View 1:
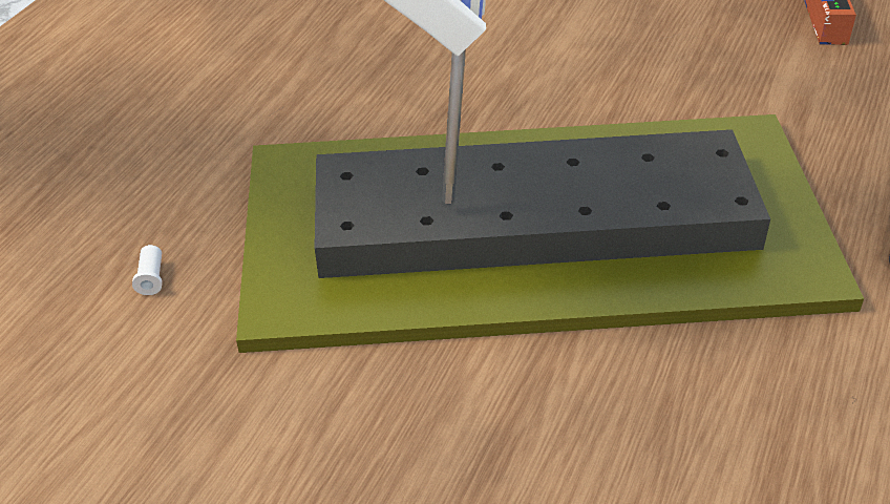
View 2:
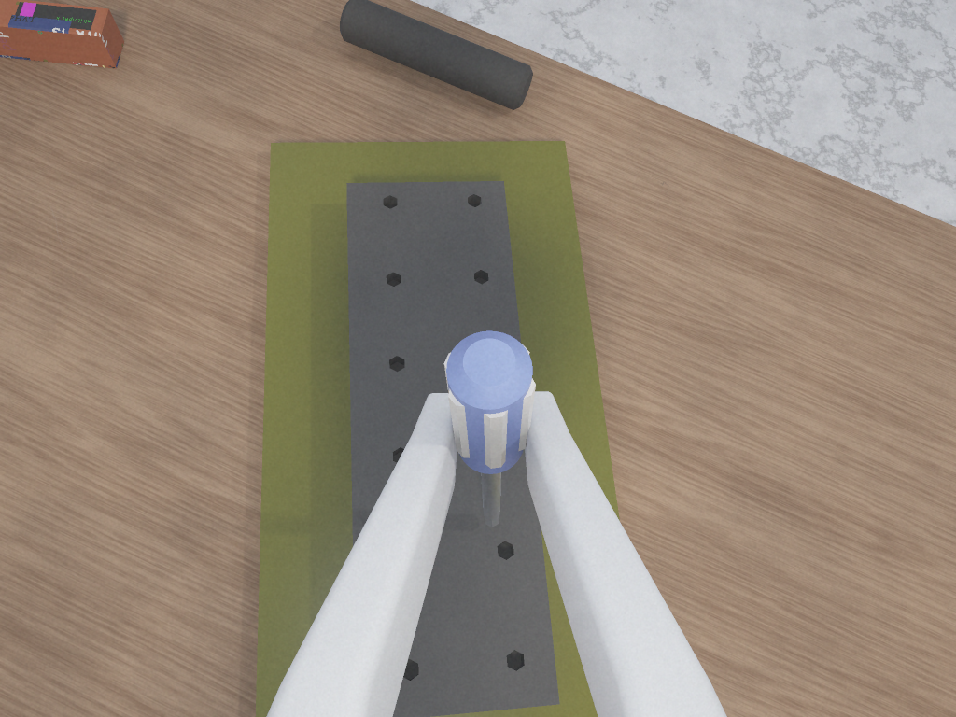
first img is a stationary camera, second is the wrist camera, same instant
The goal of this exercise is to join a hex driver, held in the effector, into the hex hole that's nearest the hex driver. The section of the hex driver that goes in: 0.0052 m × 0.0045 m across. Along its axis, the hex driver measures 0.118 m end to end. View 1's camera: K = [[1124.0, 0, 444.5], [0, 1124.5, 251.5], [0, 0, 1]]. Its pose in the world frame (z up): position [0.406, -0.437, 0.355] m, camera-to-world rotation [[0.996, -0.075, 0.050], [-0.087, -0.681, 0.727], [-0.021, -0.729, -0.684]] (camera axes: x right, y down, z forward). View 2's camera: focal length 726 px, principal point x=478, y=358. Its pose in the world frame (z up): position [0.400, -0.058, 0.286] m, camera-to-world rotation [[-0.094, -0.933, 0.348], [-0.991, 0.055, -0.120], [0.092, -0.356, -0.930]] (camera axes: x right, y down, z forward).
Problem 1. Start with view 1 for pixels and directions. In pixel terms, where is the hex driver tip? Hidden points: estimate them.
x=448, y=201
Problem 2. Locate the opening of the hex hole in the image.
x=426, y=220
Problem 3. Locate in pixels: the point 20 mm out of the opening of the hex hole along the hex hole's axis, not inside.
x=425, y=183
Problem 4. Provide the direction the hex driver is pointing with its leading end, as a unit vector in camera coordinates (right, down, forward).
[-0.06, 0.80, 0.60]
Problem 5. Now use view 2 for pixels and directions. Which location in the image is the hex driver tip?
x=491, y=519
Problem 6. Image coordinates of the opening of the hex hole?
x=505, y=550
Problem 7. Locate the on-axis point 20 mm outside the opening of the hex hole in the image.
x=514, y=542
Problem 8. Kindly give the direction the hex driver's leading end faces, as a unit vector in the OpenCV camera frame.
[0.02, 0.43, 0.90]
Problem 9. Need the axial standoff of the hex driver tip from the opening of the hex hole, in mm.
6.0
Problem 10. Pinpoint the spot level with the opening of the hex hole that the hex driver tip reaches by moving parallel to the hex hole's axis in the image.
x=489, y=522
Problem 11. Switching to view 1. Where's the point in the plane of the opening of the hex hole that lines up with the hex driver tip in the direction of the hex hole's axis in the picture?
x=448, y=212
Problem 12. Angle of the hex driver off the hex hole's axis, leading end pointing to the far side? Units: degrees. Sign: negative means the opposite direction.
-6
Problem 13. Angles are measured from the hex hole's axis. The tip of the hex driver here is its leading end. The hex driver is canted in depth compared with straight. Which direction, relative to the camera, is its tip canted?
Toward the camera
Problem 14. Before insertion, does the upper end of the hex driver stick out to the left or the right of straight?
right
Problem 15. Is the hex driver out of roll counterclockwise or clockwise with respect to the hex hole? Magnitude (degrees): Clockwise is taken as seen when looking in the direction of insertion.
4° clockwise
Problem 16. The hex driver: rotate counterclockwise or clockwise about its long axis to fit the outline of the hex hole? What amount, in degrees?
4° counterclockwise
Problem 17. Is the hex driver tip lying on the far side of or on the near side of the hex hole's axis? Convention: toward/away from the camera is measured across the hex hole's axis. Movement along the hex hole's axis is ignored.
Far side
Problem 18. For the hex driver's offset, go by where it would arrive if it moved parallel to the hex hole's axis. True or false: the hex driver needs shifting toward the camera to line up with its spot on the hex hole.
True
